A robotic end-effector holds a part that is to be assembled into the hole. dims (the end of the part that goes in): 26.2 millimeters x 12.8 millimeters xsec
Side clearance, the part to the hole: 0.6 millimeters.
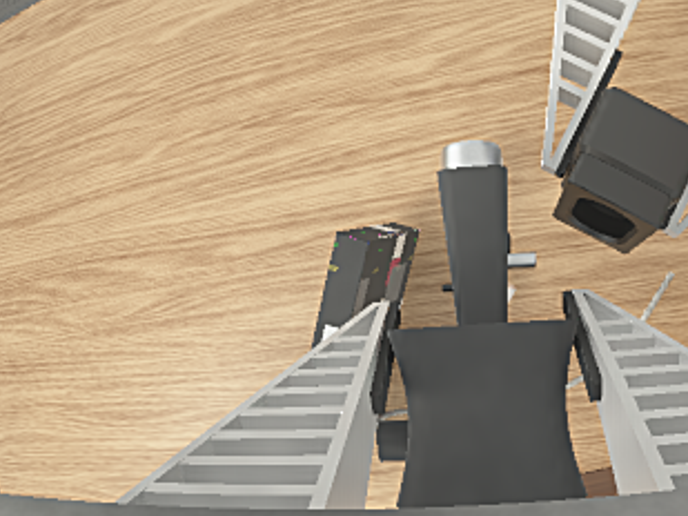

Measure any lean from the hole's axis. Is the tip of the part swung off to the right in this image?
No.
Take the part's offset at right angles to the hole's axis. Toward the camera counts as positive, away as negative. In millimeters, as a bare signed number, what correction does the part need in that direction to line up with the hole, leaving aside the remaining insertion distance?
-10.0
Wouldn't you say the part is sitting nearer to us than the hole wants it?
Yes
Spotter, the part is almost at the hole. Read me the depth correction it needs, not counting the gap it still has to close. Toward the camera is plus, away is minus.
-10.0 mm
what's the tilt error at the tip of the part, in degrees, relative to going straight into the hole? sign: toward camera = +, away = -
-2.6°
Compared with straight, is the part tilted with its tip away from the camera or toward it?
It's tilted with its tip away from the camera.
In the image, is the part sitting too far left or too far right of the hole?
Left
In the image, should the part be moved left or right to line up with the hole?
Right
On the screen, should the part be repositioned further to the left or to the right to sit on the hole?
It should be repositioned further to the right.
